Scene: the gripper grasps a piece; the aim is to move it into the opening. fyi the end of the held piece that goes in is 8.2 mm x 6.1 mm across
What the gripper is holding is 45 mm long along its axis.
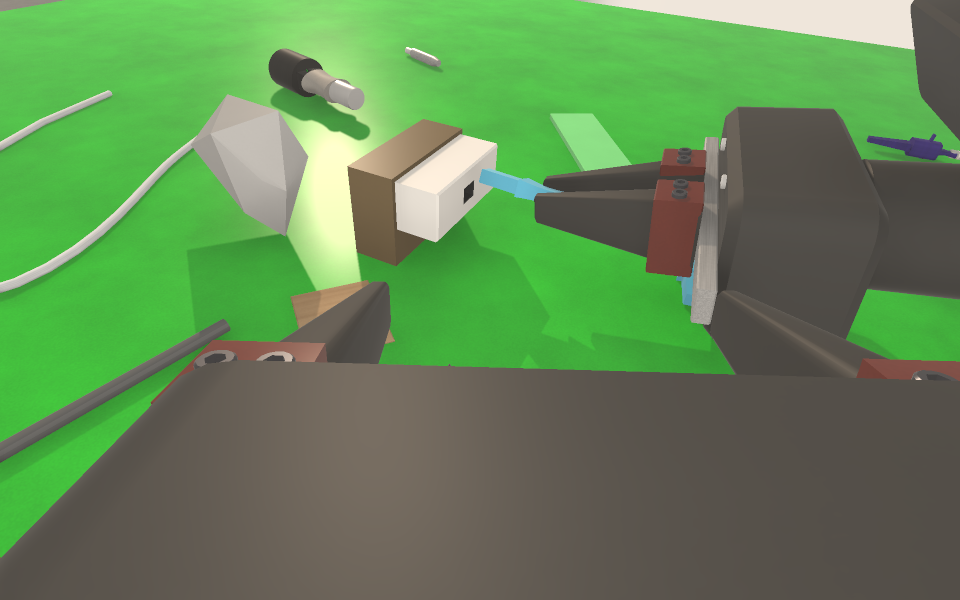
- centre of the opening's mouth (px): (468, 192)
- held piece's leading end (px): (483, 175)
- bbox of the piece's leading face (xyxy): [478, 168, 488, 181]
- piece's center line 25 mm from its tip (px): (534, 191)
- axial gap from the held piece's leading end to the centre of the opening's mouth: 4.9 mm
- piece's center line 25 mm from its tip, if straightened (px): (534, 189)
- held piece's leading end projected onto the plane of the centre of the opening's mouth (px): (474, 172)

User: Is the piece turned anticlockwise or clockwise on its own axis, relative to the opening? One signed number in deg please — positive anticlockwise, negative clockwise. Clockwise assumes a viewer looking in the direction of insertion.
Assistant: -21

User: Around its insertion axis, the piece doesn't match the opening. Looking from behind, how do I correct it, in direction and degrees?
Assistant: Counter-clockwise by 21°

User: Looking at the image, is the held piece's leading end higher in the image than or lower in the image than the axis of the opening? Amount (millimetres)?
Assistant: higher, 9.2 mm

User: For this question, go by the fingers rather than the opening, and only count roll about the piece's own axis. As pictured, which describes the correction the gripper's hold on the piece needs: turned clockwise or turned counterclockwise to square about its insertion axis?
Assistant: It needs to be turned counterclockwise.

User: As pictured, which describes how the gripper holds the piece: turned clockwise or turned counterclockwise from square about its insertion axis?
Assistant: It's held turned clockwise from square.

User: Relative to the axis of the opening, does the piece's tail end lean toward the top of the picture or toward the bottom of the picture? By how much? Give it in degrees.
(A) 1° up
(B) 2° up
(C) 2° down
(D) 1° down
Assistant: C

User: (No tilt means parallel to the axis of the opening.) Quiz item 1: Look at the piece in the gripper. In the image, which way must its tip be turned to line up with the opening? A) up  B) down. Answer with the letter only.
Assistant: B
